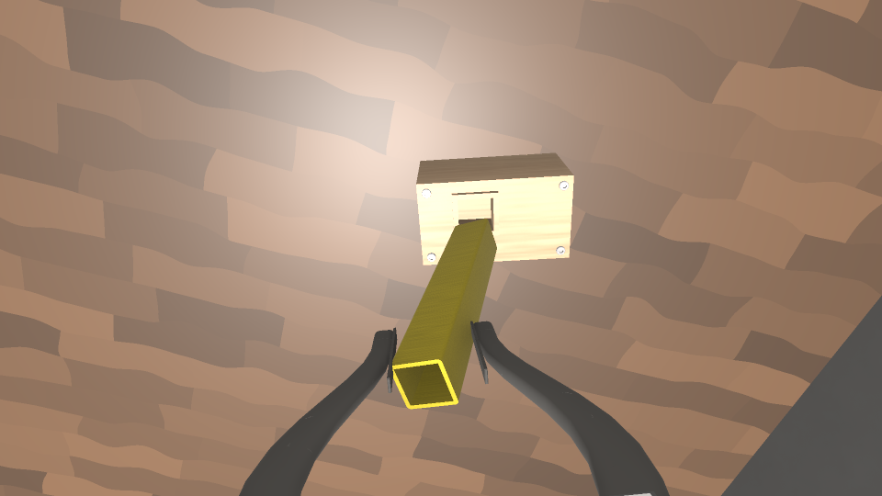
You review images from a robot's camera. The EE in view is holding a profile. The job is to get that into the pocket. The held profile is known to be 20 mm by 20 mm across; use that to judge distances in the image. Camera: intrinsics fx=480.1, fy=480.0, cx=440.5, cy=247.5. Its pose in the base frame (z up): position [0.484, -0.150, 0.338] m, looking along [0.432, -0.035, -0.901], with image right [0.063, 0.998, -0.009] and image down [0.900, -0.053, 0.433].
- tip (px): [475, 237]
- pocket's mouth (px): [475, 215]
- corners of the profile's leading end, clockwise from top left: [453, 226], [487, 218], [497, 249], [464, 256]
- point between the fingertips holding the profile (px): [433, 330]
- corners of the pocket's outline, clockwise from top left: [457, 200], [493, 198], [493, 230], [459, 232]
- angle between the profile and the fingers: 21 degrees
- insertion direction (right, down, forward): [0.01, -0.43, 0.90]
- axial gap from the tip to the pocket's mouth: 10.2 mm
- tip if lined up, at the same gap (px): [476, 222]
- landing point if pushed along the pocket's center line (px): [474, 230]
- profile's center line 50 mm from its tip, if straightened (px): [481, 281]

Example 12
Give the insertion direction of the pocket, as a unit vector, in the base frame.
[0.00, 0.00, -1.00]

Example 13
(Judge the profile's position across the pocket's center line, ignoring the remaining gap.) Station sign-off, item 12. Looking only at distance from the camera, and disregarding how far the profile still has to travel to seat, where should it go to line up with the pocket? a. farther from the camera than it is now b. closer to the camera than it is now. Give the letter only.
b

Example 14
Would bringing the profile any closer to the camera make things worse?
No

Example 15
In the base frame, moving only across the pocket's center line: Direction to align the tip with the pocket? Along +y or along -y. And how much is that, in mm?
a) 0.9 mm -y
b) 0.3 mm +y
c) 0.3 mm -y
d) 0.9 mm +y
d

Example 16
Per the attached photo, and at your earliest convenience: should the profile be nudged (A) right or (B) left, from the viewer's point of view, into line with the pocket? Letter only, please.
A

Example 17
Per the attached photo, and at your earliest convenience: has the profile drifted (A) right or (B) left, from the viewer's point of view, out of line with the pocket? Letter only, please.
B

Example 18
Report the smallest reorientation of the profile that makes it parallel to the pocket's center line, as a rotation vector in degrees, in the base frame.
[-12, -1, 0]

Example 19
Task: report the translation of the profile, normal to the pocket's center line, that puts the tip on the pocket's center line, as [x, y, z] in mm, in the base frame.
[-9.4, 0.9, 0.0]

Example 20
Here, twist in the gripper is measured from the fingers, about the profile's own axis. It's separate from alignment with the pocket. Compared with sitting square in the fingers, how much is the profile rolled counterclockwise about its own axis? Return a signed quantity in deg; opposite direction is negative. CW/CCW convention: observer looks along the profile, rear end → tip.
16

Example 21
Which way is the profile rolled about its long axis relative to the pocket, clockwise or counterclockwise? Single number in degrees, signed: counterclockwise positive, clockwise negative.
16

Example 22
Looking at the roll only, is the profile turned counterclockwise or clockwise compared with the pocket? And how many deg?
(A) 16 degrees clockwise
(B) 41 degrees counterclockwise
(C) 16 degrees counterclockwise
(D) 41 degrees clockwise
C

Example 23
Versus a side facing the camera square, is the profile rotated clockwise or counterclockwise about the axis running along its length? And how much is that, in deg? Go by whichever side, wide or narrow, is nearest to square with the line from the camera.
counterclockwise, 35 degrees

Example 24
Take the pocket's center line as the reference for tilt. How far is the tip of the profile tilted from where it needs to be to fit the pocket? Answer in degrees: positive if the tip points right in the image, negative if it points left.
+12°

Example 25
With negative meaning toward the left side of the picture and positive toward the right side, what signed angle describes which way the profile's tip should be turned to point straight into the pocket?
-12°
